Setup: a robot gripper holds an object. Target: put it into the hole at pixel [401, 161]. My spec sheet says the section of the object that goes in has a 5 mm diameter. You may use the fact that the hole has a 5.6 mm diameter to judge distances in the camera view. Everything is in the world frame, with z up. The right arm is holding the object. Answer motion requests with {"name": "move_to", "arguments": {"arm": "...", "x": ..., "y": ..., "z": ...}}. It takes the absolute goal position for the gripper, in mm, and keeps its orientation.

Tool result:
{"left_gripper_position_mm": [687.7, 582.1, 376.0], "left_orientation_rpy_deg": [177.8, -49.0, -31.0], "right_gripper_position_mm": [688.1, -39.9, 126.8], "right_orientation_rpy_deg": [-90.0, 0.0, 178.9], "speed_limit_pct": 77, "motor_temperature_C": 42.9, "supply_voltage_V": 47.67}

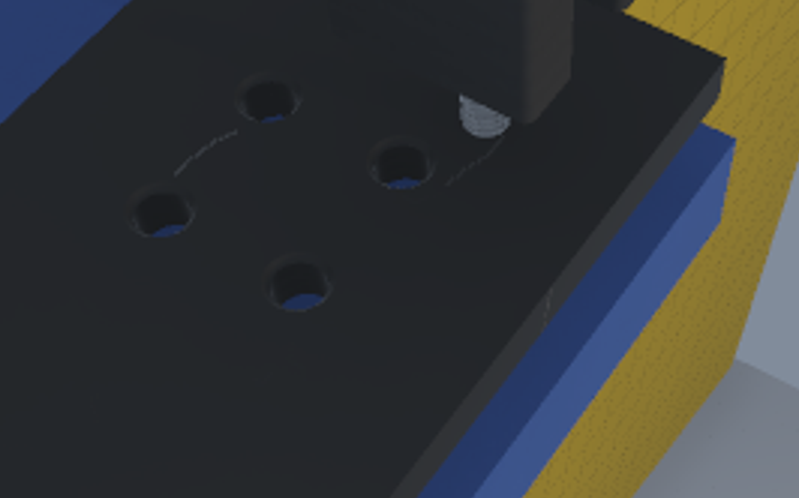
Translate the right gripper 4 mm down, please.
{"name": "move_to", "arguments": {"arm": "right", "x": 688.1, "y": -39.9, "z": 122.8}}
